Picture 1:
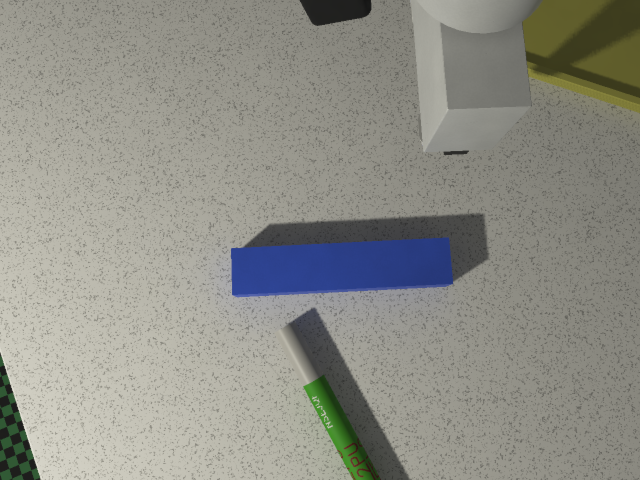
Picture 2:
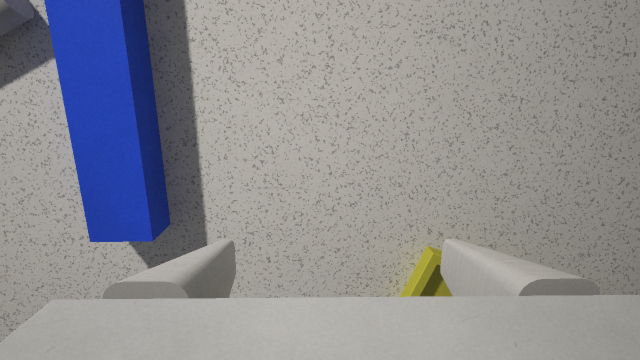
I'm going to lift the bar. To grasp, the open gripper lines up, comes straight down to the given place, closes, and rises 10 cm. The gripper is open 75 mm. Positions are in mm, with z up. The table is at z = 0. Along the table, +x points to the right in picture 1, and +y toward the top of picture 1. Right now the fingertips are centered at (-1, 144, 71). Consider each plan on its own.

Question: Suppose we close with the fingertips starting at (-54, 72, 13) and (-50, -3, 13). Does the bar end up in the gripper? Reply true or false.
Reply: true

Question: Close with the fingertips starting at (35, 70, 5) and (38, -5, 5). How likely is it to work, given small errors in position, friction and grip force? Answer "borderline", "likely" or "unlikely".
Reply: unlikely

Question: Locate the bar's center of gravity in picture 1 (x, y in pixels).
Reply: (340, 268)
